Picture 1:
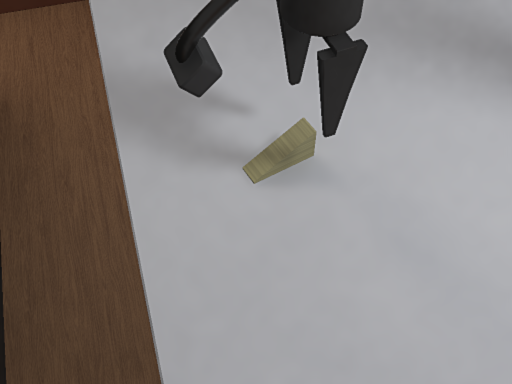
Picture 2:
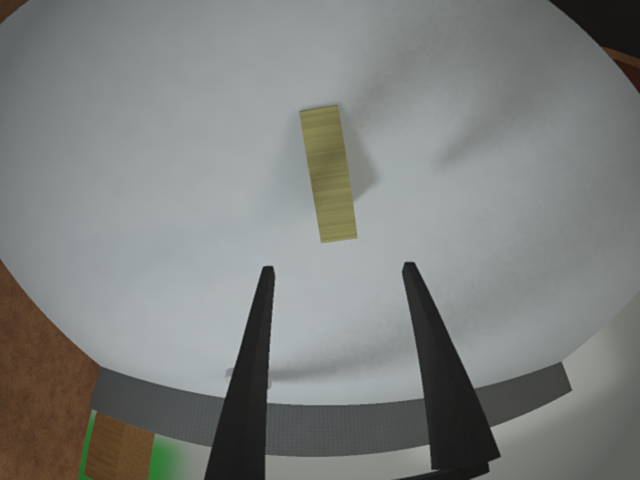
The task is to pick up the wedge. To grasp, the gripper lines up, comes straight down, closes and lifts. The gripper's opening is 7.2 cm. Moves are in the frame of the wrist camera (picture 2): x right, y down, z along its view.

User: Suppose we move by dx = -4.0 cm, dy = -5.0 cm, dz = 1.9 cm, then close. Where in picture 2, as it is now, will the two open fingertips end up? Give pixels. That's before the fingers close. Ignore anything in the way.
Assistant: (220, 189) and (330, 184)

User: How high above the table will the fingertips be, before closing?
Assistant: 1.5 cm

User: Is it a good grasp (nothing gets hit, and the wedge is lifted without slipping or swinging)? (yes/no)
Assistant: no

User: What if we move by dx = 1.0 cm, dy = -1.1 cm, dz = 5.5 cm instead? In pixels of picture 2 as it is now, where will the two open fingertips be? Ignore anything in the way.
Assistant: (299, 247) and (392, 245)
